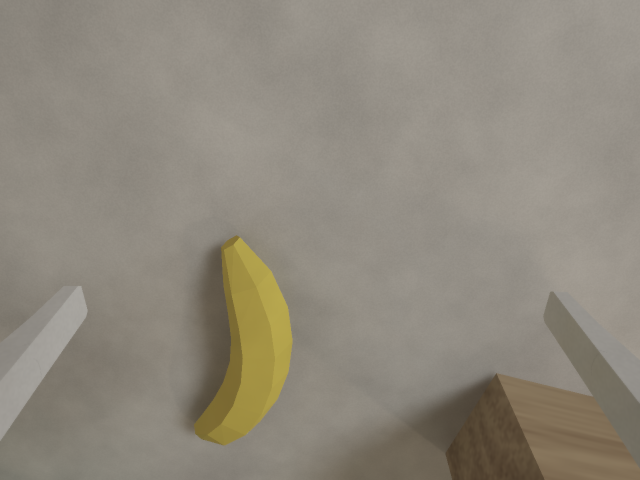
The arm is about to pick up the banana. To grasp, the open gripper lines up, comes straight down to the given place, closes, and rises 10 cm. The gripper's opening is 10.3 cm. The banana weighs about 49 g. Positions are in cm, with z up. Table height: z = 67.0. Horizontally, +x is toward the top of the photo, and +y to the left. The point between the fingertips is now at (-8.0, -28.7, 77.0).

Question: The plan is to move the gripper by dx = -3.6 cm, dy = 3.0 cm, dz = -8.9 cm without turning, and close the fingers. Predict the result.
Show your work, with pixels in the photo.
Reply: Open fingertips: (125, 246) and (369, 250)
Their height above the table: 1.1 cm
Way in: clear.
The fingers overlap it by 0.1 cm from their tips.
They meet a corner or a slope.
That's too steep for friction to hold.
Answer: It slips out as the fingers close.
